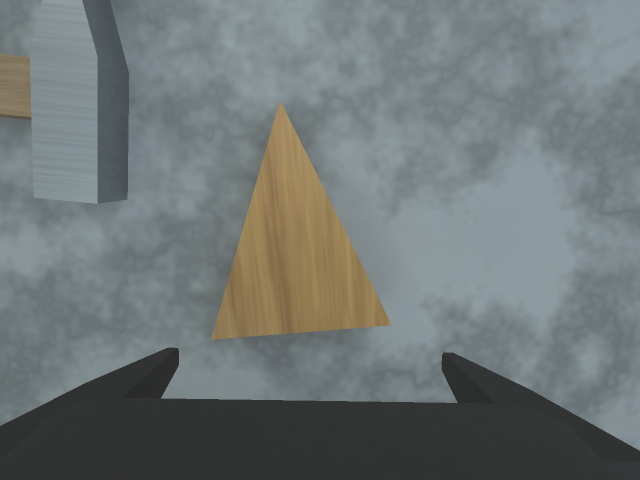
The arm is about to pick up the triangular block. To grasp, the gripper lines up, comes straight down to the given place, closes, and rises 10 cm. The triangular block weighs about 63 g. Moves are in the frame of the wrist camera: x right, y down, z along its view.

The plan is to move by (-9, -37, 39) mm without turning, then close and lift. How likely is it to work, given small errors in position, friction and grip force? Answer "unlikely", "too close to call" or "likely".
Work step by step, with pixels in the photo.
Open fingertips: (190, 247) and (395, 251)
Their height above the table: 10 mm
Way in: clear.
The fingers overlap it by 20 mm from their tips.
Width at the pads: 54 mm
Once gripped, the pads press on it about 20° from head-on.
Weight: about 63 g
Center of mass: (296, 252), 1 mm horizontally from the middle of where it's gripped
The pads can hold that.
Answer: likely

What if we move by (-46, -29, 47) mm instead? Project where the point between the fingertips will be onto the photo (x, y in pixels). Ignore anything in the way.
(214, 265)

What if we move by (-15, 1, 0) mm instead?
(268, 362)

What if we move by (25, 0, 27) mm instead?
(371, 338)

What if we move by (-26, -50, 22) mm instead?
(247, 218)

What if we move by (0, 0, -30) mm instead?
(308, 391)

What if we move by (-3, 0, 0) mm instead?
(302, 358)
